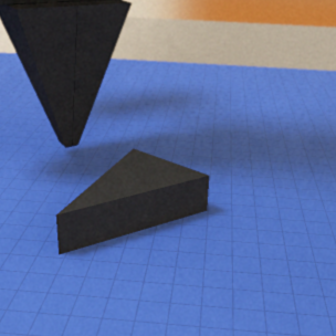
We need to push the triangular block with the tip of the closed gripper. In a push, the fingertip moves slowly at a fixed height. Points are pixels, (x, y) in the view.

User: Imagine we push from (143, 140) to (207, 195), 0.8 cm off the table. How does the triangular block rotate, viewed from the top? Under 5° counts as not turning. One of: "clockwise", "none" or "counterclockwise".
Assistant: clockwise
